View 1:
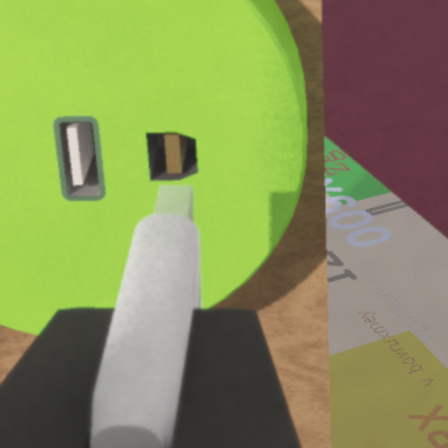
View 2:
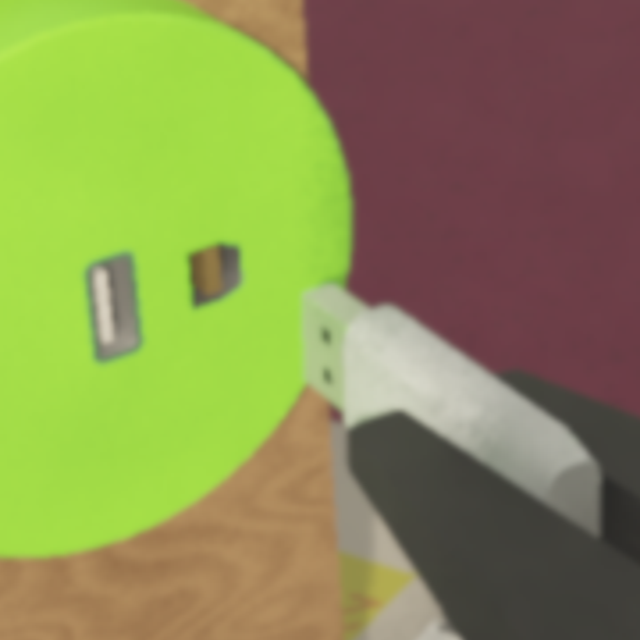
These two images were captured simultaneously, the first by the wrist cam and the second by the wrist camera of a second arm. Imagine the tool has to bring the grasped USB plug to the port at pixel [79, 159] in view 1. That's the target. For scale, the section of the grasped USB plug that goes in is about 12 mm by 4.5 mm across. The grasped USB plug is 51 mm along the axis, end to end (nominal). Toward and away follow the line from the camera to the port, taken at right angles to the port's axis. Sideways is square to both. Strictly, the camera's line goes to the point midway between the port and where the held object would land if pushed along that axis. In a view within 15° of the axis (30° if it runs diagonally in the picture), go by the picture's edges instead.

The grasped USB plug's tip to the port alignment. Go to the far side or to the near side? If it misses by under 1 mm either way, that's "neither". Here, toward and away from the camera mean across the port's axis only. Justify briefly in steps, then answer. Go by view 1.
View 1: tip at (177, 223), port at (79, 159)
View 2: tip at (318, 331), port at (114, 307)
Let g be the gap along the axis, d the offset away from view 1's camera, and s the offset to the right in view 1
s ≈ 16.0 mm
In view 1 it looks 3.6 mm out along the axis: 0.47 g + 0.88 d - 0.08 s = 3.6
In view 2 it looks -13.3 mm across the axis (down is positive): 0.83 d - 0.56 s = -13.3
Solving: g = 20.2 mm, d = -5.2 mm
Answer: Far side
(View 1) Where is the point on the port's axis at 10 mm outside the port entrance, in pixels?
(68, 189)
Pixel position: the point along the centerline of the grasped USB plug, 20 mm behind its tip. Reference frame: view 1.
(162, 306)
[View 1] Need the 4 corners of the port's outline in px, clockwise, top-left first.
(58, 121), (92, 121), (100, 195), (67, 196)
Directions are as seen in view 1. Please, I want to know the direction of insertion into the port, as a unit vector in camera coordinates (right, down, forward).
[0.00, -0.39, 0.92]
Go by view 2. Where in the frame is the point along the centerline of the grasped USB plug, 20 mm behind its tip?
(410, 400)
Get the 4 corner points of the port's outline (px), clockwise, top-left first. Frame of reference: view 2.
(90, 268), (128, 256), (137, 345), (100, 358)
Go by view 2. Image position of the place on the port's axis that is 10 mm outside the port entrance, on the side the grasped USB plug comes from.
(152, 340)
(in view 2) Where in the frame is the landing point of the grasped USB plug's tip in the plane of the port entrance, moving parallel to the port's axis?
(234, 268)
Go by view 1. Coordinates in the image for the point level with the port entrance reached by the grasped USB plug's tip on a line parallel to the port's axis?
(190, 157)
